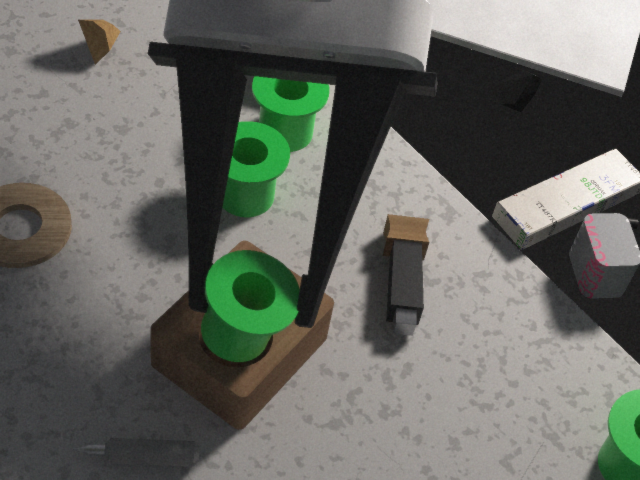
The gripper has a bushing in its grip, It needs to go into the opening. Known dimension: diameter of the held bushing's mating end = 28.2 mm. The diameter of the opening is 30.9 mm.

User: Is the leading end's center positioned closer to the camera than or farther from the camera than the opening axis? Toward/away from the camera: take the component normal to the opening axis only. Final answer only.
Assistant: closer
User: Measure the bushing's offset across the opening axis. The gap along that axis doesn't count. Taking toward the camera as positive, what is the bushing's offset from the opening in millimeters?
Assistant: 3.4 mm
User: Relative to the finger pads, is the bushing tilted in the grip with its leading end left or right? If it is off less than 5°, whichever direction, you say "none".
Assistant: left
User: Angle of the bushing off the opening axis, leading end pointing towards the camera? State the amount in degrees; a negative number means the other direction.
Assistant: -2
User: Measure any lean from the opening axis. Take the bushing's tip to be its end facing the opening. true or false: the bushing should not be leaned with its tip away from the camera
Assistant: true
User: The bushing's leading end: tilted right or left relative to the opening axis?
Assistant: left
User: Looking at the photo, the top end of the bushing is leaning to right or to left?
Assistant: right
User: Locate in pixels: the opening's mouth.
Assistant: (236, 335)
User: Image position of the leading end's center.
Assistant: (234, 331)
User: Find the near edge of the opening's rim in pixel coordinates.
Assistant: (233, 367)
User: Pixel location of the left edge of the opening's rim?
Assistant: (199, 332)
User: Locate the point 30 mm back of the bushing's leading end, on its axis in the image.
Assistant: (252, 293)
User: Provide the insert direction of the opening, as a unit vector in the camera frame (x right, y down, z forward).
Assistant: [-0.11, 0.61, 0.79]
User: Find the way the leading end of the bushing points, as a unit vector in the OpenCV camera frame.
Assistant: [-0.29, 0.55, 0.78]
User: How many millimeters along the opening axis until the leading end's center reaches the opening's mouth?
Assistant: 8.1 mm
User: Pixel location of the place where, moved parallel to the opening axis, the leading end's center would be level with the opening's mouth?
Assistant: (233, 342)
